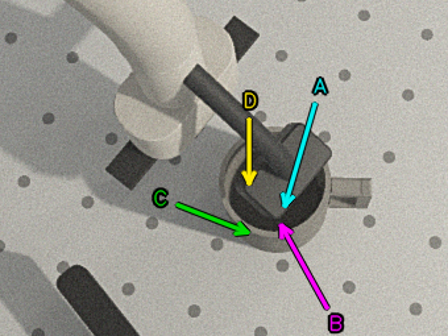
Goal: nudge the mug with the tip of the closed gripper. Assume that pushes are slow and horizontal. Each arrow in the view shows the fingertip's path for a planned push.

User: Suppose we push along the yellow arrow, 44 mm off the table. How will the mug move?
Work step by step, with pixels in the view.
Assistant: The push goes from [249, 119] to [249, 183].
In the view, it goes mostly down.
The center of mass is at [285, 194].
The push's line passes left of the center of mass.
Pushing down, left of the center of mass, turns it counterclockwise.
Answer: It slides, and turns counterclockwise by about 40° (seen from above).
